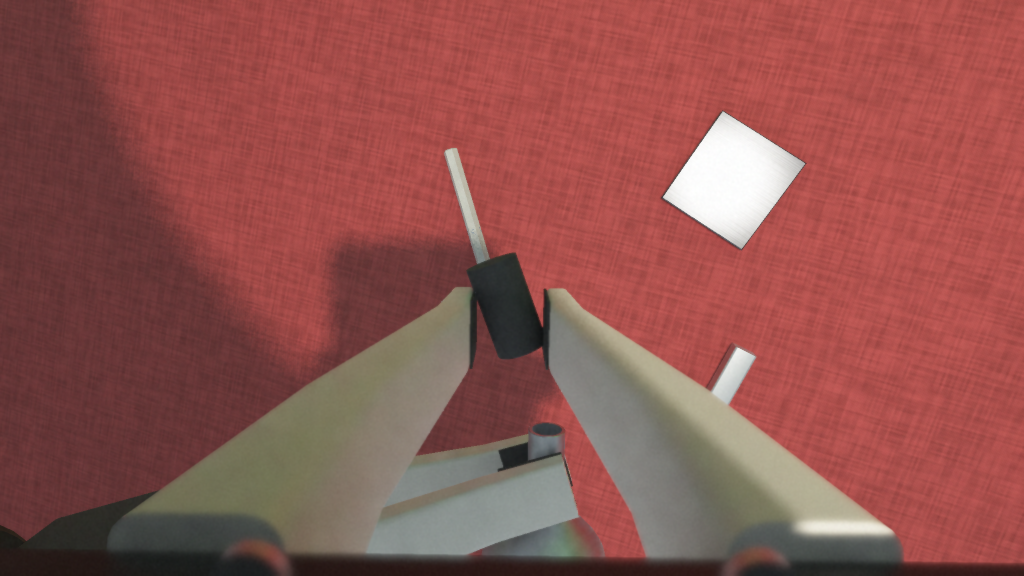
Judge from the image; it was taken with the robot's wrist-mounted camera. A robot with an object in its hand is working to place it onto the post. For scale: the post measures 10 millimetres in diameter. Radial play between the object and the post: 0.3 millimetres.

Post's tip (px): (546, 429)
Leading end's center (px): (522, 348)
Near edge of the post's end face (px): (547, 437)
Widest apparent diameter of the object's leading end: 51 px
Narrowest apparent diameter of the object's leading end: 14 px
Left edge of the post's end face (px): (528, 428)
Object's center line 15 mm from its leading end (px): (503, 295)
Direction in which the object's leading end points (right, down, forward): [0.33, 0.93, 0.17]
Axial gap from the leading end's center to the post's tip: 23 mm
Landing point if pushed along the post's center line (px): (521, 432)
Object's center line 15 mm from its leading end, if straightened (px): (523, 292)
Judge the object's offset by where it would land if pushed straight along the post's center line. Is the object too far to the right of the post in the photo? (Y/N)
N
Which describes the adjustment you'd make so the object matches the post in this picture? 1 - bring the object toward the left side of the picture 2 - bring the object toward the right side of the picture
2
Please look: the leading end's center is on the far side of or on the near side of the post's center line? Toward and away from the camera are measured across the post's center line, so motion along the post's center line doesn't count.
Near side
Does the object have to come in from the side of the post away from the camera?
No
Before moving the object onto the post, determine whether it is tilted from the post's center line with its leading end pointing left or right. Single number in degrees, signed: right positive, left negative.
20.5
